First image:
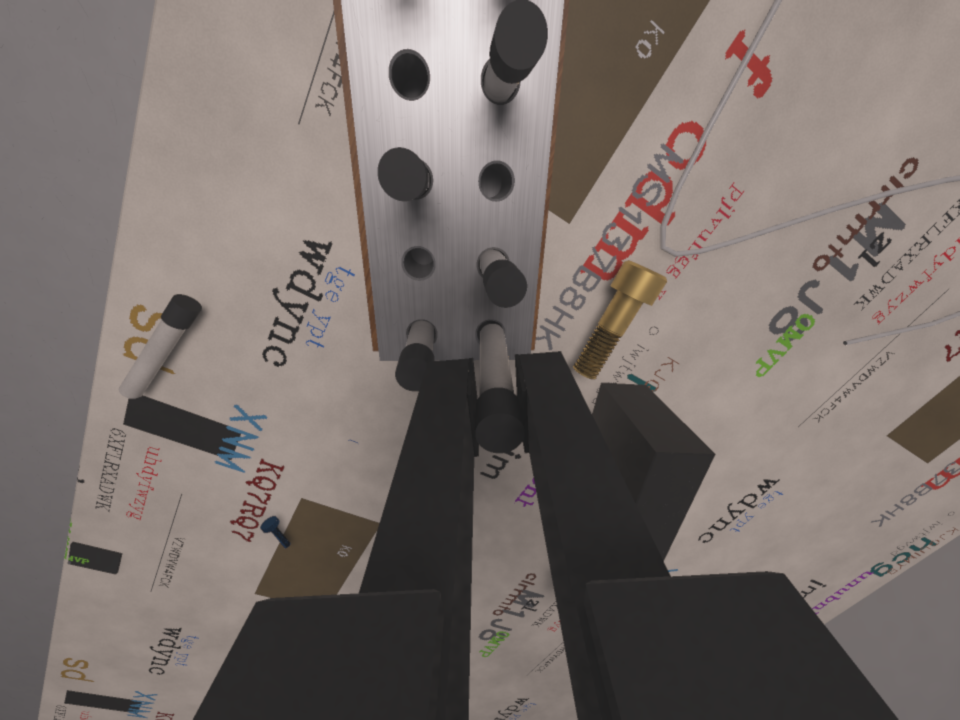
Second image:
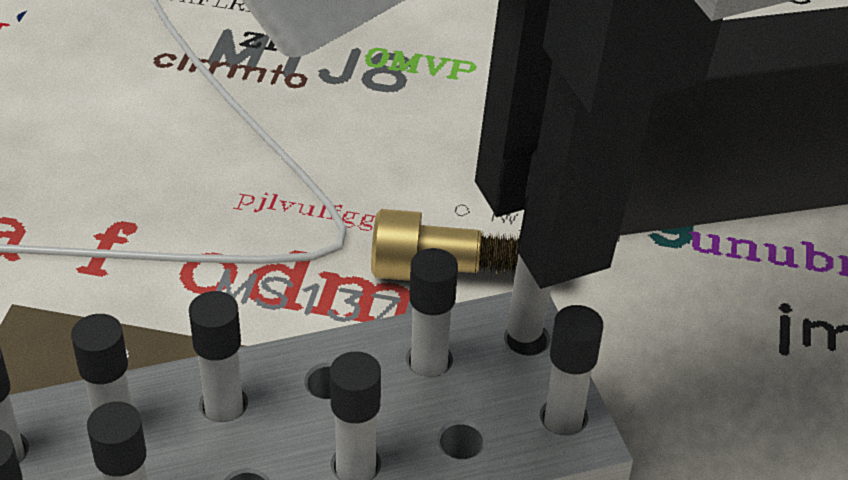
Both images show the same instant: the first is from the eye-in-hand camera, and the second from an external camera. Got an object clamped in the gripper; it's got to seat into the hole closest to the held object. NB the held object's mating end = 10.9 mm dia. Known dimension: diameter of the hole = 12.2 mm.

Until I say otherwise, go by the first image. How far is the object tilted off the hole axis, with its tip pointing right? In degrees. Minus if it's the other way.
4.4

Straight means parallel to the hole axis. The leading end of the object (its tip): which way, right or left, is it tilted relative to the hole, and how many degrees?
Right, 4.4°

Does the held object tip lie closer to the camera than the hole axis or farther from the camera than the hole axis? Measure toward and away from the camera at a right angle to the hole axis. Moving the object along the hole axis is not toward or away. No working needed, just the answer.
Closer
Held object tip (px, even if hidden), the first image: x=492, y=334
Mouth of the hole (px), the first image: x=490, y=334
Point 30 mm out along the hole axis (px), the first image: x=498, y=362
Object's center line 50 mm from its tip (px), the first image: x=496, y=392
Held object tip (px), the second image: x=524, y=329
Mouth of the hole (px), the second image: x=527, y=338
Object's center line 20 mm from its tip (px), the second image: x=532, y=286
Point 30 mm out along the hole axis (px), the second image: x=535, y=268
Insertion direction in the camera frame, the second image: [-0.03, 0.71, 0.70]
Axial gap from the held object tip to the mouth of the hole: 4 mm
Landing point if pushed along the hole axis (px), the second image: x=523, y=338
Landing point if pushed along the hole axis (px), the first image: x=491, y=331
